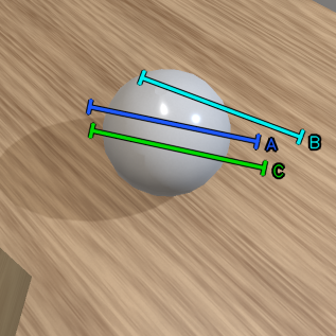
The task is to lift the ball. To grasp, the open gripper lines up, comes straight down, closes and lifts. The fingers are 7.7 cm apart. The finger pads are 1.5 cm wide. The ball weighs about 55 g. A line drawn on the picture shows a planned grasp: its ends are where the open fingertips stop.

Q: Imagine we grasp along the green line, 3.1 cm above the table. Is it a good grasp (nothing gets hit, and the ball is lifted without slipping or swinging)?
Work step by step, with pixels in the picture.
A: Open fingertips: (91, 130) and (264, 168)
Way in: clear.
The fingers overlap it by 2.5 cm from their tips.
Width at the pads: 5.5 cm
Once gripped, the pads press on it about 15° from head-on.
Weight: about 55 g
Center of mass: (167, 132), 0.9 cm horizontally from the middle of where it's gripped
The pads can hold that.
Answer: Yes.
